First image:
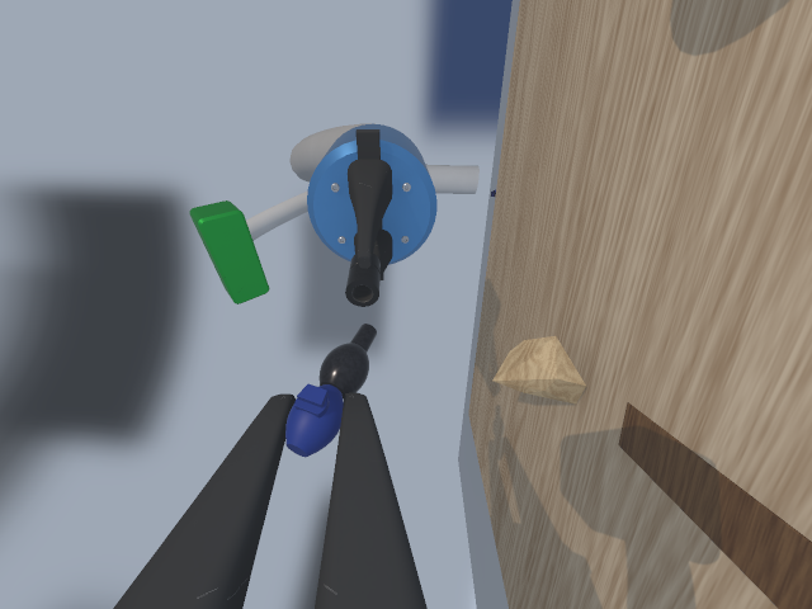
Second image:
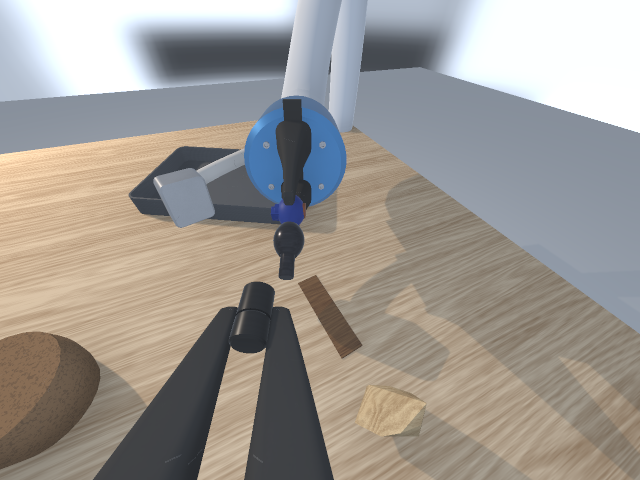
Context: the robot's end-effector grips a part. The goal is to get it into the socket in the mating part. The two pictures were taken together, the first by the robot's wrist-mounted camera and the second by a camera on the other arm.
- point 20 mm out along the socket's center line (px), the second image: (266, 259)
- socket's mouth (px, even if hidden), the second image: (259, 291)
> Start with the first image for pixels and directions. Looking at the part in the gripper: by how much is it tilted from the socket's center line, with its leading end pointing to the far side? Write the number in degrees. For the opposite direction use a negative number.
-4
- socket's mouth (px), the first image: (362, 293)
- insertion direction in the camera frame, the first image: [-0.02, -0.64, 0.77]
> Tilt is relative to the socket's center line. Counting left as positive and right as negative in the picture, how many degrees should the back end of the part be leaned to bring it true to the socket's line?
-21°
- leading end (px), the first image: (368, 330)
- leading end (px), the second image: (286, 277)
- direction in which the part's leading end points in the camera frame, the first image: [0.34, -0.61, 0.71]
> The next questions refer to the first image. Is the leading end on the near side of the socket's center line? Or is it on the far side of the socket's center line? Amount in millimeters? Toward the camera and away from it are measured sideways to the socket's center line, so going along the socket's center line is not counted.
10 mm to the far side
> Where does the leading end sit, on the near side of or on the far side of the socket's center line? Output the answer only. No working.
far side
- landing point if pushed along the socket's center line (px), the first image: (370, 313)
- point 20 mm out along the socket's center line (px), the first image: (358, 328)
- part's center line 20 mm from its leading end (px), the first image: (345, 368)
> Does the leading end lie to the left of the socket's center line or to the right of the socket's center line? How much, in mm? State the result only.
4 mm right
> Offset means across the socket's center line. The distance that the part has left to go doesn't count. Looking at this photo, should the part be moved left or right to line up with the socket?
It should be moved left.
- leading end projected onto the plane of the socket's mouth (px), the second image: (284, 295)
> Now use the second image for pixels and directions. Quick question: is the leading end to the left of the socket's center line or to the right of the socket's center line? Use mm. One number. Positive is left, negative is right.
-11
